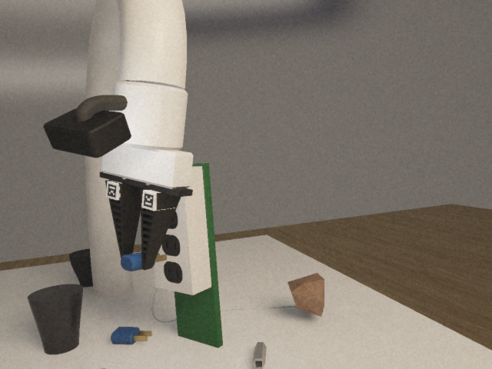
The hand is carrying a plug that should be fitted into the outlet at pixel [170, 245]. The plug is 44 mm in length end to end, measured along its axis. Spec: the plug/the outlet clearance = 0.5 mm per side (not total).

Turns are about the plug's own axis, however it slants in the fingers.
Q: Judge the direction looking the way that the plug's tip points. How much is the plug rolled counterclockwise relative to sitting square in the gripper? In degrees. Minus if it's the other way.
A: 12

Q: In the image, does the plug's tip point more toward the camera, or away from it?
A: away
